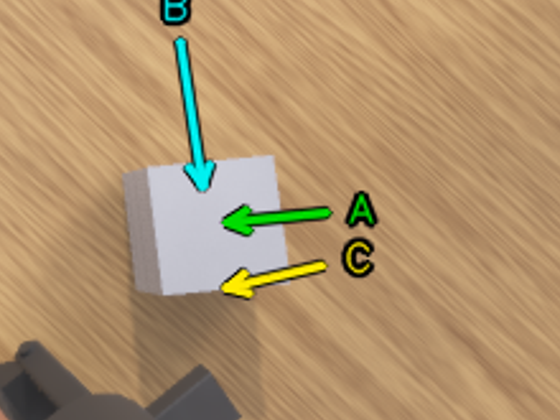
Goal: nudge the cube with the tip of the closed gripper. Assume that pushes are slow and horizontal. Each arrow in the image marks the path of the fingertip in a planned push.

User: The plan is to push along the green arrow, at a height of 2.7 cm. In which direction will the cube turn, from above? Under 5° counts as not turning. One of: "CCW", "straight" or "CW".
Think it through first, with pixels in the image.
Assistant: The push goes from [326, 212] to [227, 222].
In the image, it goes mostly left.
The center of mass is at [201, 225]. Projected to the push's height, it's at [208, 225].
The push's line passes through the center of mass.
Pushing left, through the center of mass, slides it with almost no turn.
Answer: straight
